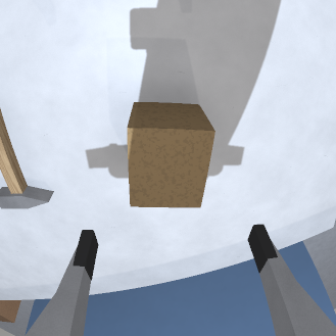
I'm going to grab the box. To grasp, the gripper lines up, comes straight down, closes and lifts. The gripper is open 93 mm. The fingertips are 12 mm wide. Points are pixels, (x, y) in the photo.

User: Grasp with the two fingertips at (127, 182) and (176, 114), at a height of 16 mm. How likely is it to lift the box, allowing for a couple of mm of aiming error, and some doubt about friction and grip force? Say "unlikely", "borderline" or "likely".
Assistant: unlikely
